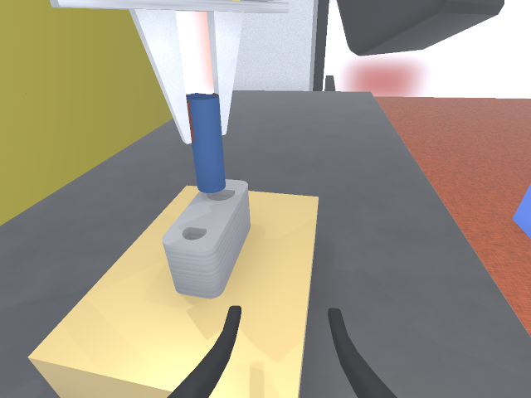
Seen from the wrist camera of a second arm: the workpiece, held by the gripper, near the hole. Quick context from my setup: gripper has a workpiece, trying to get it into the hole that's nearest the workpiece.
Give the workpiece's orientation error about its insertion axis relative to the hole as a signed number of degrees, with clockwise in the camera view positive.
12.4°

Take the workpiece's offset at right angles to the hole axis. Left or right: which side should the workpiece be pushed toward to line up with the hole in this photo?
right

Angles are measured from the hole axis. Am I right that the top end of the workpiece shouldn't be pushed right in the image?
Yes
